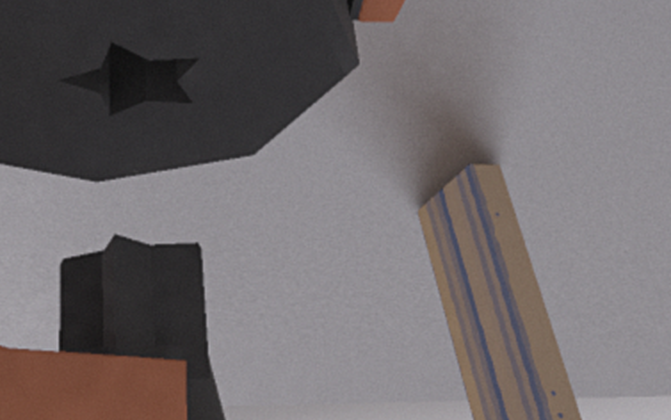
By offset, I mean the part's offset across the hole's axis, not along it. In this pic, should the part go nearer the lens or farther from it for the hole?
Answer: Nearer

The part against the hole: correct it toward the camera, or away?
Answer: toward the camera

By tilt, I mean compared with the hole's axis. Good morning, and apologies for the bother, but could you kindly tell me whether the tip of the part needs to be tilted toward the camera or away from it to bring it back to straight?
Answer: Away
